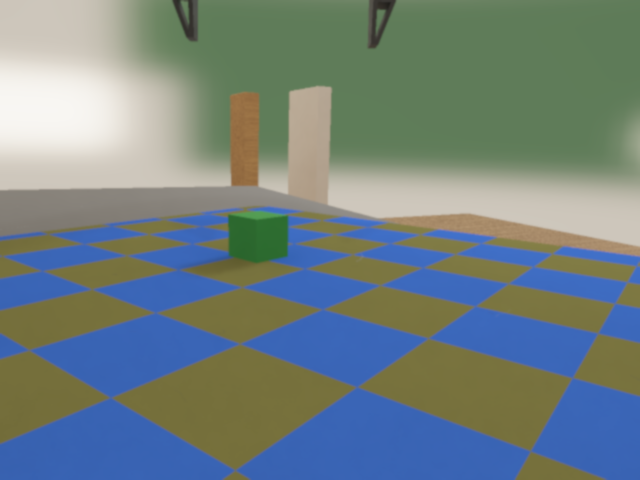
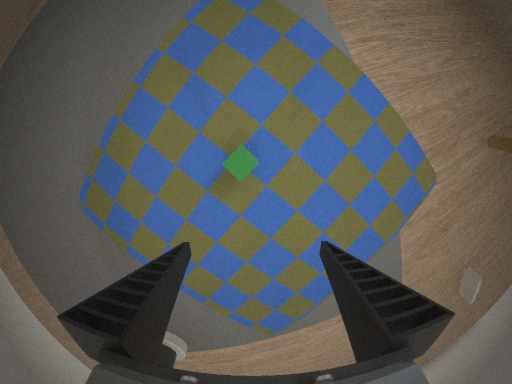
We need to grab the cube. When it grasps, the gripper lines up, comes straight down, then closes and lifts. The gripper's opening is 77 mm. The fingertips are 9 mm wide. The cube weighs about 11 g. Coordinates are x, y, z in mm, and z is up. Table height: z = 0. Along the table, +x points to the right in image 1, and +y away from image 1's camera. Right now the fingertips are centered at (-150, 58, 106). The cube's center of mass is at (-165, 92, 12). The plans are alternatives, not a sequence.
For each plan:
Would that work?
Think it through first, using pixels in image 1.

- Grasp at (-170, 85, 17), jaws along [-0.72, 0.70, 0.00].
Open fingertips: (206, 219) and (296, 239)
Their height above the table: 17 mm
Way in: clear.
The fingers overlap it by 7 mm from their tips.
Width at the pads: 23 mm
Once gripped, the pads press on it head-on.
Weight: about 11 g
Center of mass: (258, 235), 9 mm horizontally from the middle of where it's gripped
The pads can hold that.
Answer: Yes

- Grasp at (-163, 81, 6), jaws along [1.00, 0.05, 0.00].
Open fingertips: (187, 248) and (333, 250)
Their height above the table: 6 mm
Way in: clear.
The fingers overlap it by 17 mm from their tips.
They meet a corner or a slope.
That's too steep for friction to hold.
Answer: No

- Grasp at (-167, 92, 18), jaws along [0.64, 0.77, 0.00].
Open fingertips: (196, 233) and (301, 218)
Their height above the table: 18 mm
Way in: clear.
The fingers overlap it by 6 mm from their tips.
Width at the pads: 23 mm
Once gripped, the pads press on it head-on.
Weight: about 11 g
Center of mass: (258, 235), 1 mm horizontally from the middle of where it's gripped
The pads can hold that.
Answer: Yes

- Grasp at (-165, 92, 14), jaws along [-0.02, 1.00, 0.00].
Open fingertips: (264, 220) and (250, 246)
Their height above the table: 14 mm
Way in: clear.
The fingers overlap it by 9 mm from their tips.
Width at the pads: 32 mm
Once gripped, the pads press on it head-on.
Weight: about 11 g
Center of mass: (258, 235), 0 mm horizontally from the middle of where it's gripped
The pads can hold that.
Answer: Yes

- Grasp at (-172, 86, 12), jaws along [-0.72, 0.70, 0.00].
Open fingertips: (204, 227) and (293, 249)
Their height above the table: 12 mm
Way in: clear.
The fingers overlap it by 11 mm from their tips.
Width at the pads: 23 mm
Once gripped, the pads press on it head-on.
Weight: about 11 g
Center of mass: (258, 235), 10 mm horizontally from the middle of where it's gripped
The pads can hold that.
Answer: Yes

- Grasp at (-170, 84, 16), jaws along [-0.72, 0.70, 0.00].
Open fingertips: (205, 221) and (296, 242)
Their height above the table: 16 mm
Way in: clear.
The fingers overlap it by 7 mm from their tips.
Width at the pads: 23 mm
Once gripped, the pads press on it head-on.
Weight: about 11 g
Center of mass: (258, 235), 10 mm horizontally from the middle of where it's gripped
The pads can hold that.
Answer: Yes

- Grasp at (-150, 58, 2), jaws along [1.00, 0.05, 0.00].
Open fingertips: (200, 267) and (359, 269)
Their height above the table: 2 mm
Way in: clear.
Between the pads: nothing. They close 14 mm to the side of it.
Answer: No

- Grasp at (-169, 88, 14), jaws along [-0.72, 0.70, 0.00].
Open fingertips: (209, 224) and (298, 245)
Their height above the table: 14 mm
Way in: clear.
The fingers overlap it by 10 mm from their tips.
Width at the pads: 23 mm
Once gripped, the pads press on it head-on.
Weight: about 11 g
Center of mass: (258, 235), 6 mm horizontally from the middle of where it's gripped
The pads can hold that.
Answer: Yes
